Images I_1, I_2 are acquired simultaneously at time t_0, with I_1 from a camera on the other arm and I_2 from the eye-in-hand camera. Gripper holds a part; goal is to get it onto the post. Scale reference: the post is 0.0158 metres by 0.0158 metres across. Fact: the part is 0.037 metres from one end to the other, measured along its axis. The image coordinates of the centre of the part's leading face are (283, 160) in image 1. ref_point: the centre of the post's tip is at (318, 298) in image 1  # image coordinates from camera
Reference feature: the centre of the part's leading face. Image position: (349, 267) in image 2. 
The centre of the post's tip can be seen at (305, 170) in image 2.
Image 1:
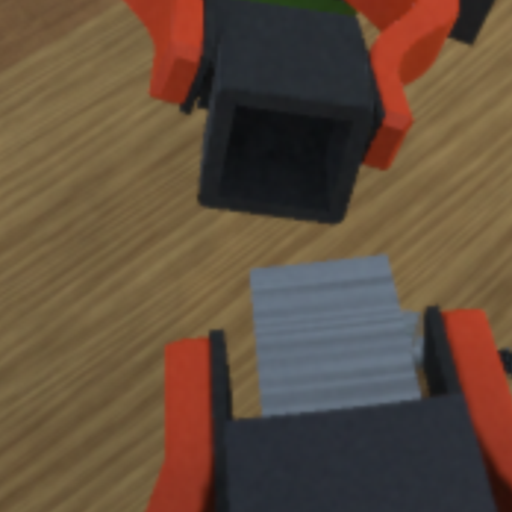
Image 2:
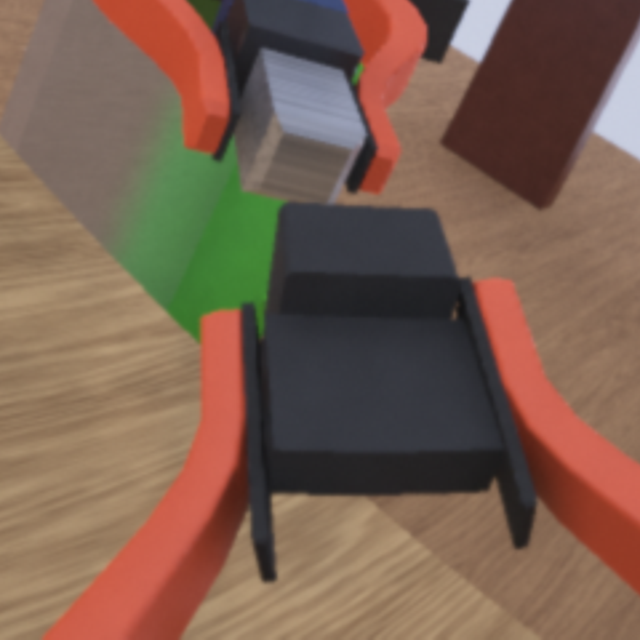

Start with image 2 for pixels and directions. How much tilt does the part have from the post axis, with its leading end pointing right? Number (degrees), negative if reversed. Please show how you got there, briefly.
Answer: Leading end at (349, 267)
30 mm back along its center line: (377, 426)
If it were straight, that would be at (395, 429)
The difference has a component of 16.2 px left
At about 8.89 px/mm, that's 16.2 / 8.89 = 1.8 mm
Its rear end leans asin(1.8 / 30) = 3° that way, so its leading end points right
Final answer: 3
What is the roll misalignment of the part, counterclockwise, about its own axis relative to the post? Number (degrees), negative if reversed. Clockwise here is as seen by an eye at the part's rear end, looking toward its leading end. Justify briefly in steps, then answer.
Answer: Across its leading end, its midline runs from (270, 263) to (425, 270)
Matched to the post, that would run from (275, 249) to (419, 284)
So it's rolled about 14° counterclockwise
Final answer: 14
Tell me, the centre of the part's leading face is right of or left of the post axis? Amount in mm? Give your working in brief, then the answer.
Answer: Leading end at (349, 267), post at (305, 170)
Gap along the axis ≈ 26.1 mm
Pushed straight on, it lands at (320, 164)
Its miss has a component of 15.7 px right
Scale that way ≈ 6.25 px/mm
Offset = 15.7 / 6.25 = 2.5 mm
Final answer: right, 2.5 mm
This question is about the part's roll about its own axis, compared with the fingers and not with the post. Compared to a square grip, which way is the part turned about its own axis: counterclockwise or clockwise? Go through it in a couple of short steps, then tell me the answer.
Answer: Across its leading end, its midline runs from (270, 263) to (425, 270)
Square in the fingers, that would run from (270, 276) to (426, 257)
So it's rolled about 12° clockwise
Final answer: clockwise
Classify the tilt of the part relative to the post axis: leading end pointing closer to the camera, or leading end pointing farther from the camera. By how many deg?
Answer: farther, 2°
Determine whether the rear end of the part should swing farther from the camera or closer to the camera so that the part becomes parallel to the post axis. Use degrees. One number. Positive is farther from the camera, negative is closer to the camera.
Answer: 2
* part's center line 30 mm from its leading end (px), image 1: (281, 48)
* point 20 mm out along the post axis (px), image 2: (324, 246)
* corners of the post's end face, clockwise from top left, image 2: (283, 131), (352, 148), (325, 206), (258, 190)
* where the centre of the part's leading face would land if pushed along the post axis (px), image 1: (302, 290)
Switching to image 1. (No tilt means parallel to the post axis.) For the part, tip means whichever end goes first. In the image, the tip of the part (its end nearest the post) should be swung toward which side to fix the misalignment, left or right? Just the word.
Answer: right
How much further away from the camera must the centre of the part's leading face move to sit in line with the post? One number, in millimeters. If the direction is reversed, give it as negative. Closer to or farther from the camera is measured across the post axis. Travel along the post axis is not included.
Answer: 1.7
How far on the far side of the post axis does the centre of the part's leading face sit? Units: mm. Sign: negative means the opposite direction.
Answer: -1.7
